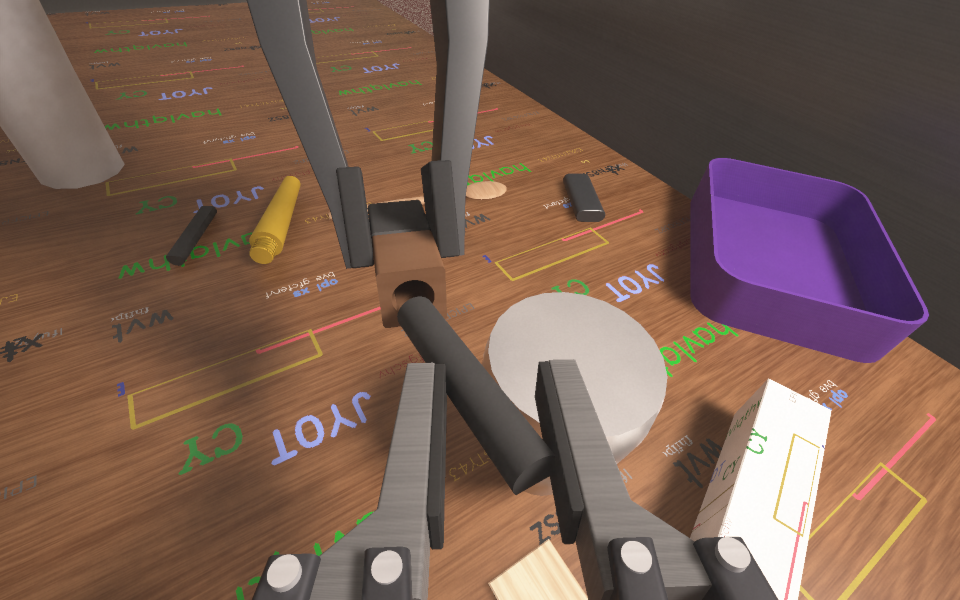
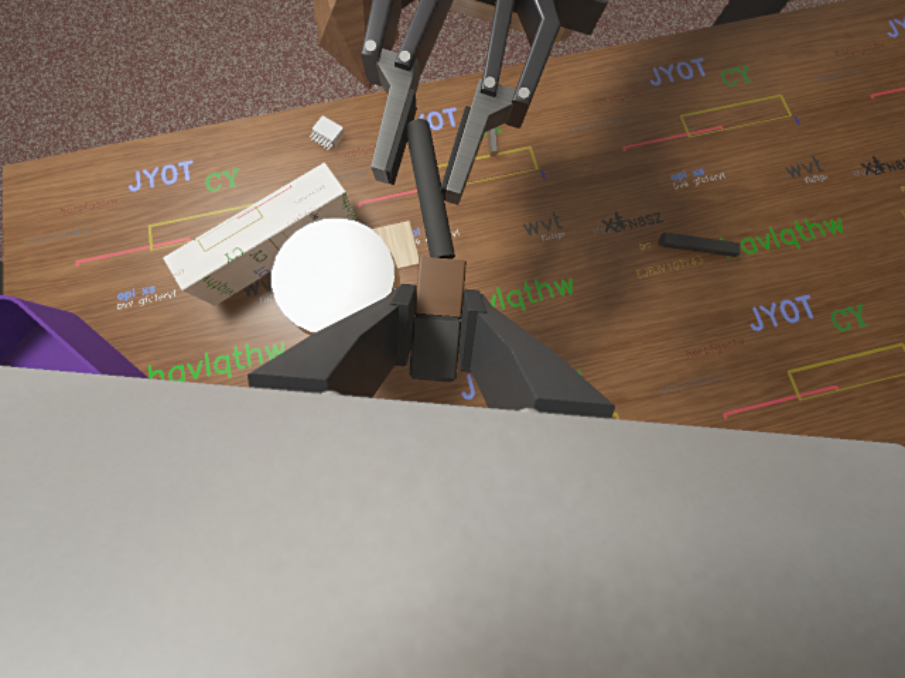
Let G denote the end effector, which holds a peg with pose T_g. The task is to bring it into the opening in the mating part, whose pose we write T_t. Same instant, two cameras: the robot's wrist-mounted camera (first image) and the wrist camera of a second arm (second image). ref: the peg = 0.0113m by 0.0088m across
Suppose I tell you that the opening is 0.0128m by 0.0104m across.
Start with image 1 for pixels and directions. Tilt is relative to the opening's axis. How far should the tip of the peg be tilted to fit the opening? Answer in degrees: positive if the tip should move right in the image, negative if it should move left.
+15.7°

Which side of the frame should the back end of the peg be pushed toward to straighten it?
Left

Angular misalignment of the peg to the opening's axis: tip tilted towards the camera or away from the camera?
towards

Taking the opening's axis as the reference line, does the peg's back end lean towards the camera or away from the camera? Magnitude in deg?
away, 2.4 degrees

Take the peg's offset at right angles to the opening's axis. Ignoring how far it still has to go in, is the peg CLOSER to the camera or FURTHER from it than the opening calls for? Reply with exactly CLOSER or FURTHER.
FURTHER

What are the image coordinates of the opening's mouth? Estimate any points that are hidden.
[413, 298]

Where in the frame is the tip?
[415, 312]

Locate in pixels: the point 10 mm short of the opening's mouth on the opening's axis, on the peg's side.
[418, 318]

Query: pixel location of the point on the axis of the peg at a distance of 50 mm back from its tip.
[507, 437]

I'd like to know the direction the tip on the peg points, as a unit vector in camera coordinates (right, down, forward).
[-0.50, -0.52, 0.69]

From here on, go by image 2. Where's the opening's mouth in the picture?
[442, 264]

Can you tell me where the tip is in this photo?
[443, 258]

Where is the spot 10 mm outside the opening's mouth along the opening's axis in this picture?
[444, 241]

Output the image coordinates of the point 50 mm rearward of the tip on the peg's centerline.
[422, 150]

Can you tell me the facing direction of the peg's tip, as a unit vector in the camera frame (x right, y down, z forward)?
[0.19, 0.98, -0.01]

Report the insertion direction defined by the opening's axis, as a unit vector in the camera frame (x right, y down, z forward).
[-0.09, 1.00, 0.00]

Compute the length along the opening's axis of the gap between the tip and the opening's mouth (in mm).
3.2 mm

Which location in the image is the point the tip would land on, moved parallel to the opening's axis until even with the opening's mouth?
[442, 265]

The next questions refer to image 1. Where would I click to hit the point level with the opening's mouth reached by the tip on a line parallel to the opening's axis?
[413, 306]
